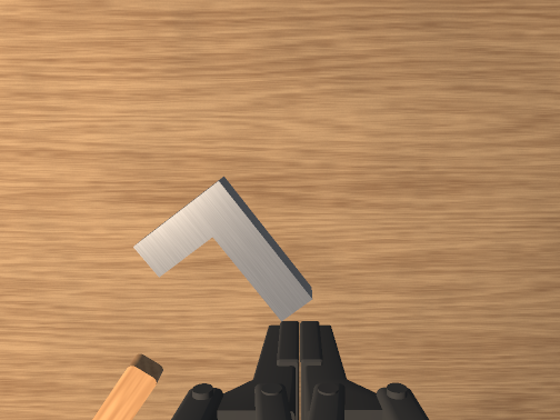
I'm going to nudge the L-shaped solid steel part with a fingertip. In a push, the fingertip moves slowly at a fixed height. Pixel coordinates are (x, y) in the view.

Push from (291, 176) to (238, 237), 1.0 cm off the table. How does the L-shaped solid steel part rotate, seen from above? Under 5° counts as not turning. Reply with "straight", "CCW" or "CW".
straight
